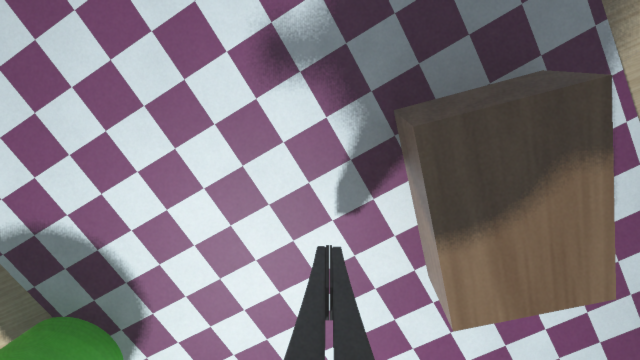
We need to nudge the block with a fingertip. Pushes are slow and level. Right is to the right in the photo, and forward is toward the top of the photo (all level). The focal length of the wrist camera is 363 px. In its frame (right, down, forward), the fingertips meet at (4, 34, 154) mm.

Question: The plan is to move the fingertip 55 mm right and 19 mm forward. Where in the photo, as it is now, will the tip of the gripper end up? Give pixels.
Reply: (464, 220)

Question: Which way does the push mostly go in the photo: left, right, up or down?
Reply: right

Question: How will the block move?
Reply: It slides along with almost no turn.

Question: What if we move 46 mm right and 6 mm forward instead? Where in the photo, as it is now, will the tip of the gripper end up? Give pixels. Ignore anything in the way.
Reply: (439, 248)
